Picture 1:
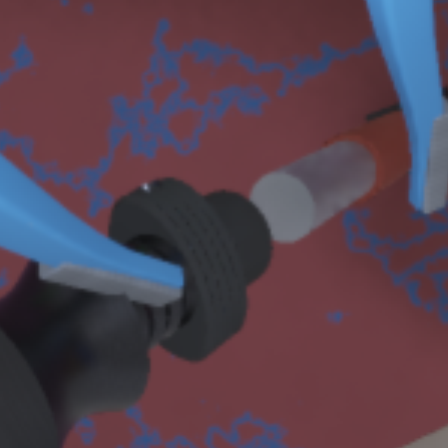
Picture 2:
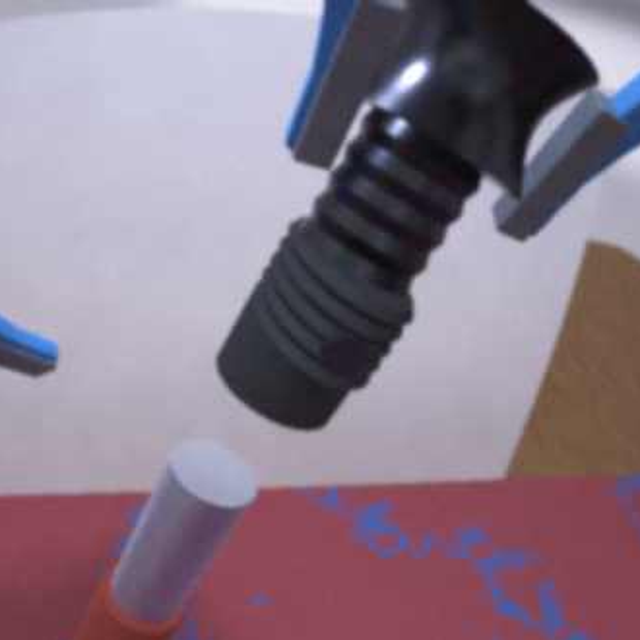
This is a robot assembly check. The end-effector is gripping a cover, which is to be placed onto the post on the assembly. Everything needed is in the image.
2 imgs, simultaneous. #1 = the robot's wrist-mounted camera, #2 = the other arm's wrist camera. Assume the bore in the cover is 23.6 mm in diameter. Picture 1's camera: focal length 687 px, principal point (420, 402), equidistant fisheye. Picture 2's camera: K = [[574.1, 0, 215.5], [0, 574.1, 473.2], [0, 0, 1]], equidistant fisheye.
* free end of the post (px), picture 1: (281, 207)
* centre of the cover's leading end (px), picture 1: (230, 238)
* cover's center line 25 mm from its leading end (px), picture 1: (177, 269)
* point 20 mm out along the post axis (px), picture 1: (249, 226)
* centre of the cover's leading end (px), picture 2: (274, 386)
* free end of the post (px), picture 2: (214, 471)
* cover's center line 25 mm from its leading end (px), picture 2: (332, 294)
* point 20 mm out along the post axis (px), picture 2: (249, 409)
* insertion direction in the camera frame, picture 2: [-0.39, 0.69, 0.61]
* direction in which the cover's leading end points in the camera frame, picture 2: [-0.42, 0.67, 0.61]
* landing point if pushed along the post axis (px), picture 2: (223, 473)
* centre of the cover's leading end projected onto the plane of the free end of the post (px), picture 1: (275, 210)

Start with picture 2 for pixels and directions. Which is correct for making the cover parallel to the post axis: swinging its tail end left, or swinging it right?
left

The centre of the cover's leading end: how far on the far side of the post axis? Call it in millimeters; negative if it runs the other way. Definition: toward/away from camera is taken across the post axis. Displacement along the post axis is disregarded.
0.8

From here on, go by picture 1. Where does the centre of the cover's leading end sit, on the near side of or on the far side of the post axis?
far side

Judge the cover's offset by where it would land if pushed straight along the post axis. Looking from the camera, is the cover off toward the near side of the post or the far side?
Far side
